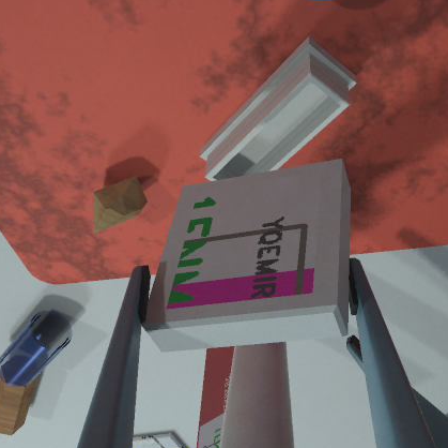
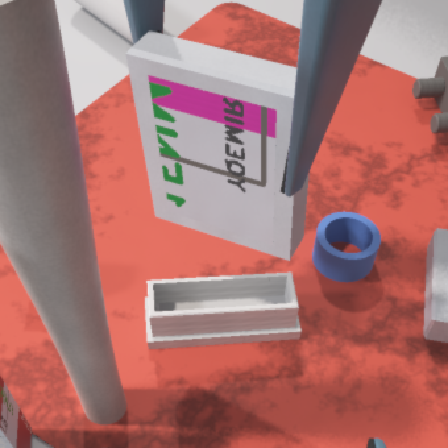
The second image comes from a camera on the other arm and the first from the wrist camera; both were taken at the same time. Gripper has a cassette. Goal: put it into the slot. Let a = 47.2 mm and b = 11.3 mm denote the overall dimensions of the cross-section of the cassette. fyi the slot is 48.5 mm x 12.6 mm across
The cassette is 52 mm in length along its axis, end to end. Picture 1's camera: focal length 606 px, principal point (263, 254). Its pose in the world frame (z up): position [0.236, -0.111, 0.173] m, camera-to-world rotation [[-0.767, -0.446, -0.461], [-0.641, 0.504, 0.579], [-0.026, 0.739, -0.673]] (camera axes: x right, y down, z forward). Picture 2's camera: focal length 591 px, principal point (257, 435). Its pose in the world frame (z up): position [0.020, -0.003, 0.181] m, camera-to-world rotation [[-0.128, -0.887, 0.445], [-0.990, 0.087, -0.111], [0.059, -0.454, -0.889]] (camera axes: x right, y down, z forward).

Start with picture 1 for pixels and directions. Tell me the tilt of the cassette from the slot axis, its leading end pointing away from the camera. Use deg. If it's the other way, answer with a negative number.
0.0
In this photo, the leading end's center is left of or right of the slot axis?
Left
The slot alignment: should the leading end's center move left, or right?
Right
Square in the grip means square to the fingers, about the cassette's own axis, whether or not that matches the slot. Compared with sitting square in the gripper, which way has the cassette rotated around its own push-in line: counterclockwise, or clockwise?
It has rotated counterclockwise, by 17.5 degrees.
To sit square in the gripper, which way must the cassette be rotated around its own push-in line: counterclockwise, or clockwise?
It must be rotated clockwise, by 17.5 degrees.
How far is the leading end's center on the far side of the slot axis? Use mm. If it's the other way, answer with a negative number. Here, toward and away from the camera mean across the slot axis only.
-4.4
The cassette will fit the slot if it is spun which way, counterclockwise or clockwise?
counterclockwise
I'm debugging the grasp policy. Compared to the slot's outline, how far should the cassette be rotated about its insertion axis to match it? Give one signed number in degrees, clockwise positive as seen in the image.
-32.6°
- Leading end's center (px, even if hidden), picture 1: (265, 185)
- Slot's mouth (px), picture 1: (273, 143)
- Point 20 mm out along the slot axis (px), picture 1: (272, 185)
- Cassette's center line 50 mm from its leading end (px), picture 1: (242, 327)
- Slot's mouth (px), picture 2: (222, 293)
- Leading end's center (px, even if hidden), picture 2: (228, 229)
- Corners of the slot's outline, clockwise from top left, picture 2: (152, 283), (287, 275), (292, 303), (154, 311)
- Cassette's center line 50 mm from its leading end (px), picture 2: (220, 66)
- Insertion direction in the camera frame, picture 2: [-0.06, 0.45, 0.89]
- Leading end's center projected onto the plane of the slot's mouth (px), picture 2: (227, 283)
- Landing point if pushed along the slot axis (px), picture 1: (267, 132)
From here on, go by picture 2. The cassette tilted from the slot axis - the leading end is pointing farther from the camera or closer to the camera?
Closer
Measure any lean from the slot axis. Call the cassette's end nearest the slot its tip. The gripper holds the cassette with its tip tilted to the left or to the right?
The tip is tilted to the right.
